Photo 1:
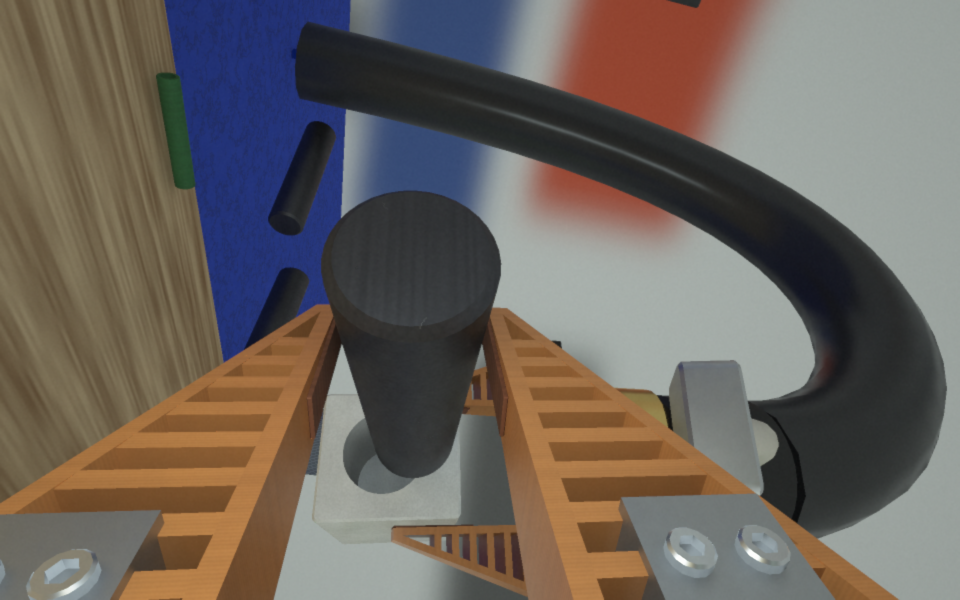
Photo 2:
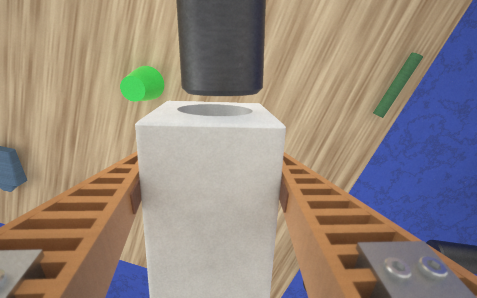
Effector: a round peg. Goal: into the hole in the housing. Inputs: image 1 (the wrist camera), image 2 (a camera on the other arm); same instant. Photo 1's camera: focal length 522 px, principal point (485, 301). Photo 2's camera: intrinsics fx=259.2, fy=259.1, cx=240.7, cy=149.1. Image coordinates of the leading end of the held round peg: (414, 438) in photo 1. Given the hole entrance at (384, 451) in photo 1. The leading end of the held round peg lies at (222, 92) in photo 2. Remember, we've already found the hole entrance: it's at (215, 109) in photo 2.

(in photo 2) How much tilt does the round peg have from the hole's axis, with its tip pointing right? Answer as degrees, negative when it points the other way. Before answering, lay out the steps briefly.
Tip at (222, 92)
20 mm back along its center line: (222, 37)
If it were straight, that would be at (223, 37)
The difference has a component of 1.8 px left
At about 2.72 px/mm, that's 1.8 / 2.72 = 0.7 mm
Its rear end leans asin(0.7 / 20) = 2° that way, so its tip points right
Answer: 2

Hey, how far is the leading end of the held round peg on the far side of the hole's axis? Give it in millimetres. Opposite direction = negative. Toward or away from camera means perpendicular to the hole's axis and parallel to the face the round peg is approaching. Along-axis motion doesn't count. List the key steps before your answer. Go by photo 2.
Photo 2: tip at (222, 92), hole at (215, 109)
Photo 1: tip at (414, 438), hole at (384, 451)
Let g be the gap along the axis, d the offset away from photo 2's camera, and s the offset to the right in photo 2
s ≈ 2.9 mm
In photo 2 it looks 6.6 mm out along the axis: 0.99 g + 0.16 d = 6.6
In photo 1 it looks 12.3 mm across the axis (right is positive): -0.97 d + 0.25 s = 12.3
Solving: g = 8.6 mm, d = -11.9 mm
Answer: -11.9
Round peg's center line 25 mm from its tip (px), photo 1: (414, 421)
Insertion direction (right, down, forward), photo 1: [-0.12, 0.49, 0.86]
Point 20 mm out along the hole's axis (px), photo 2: (216, 62)
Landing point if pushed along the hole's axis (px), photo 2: (222, 114)
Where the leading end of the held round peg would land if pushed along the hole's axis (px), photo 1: (414, 443)

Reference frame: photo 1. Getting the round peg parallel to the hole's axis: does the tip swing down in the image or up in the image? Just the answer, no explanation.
Down
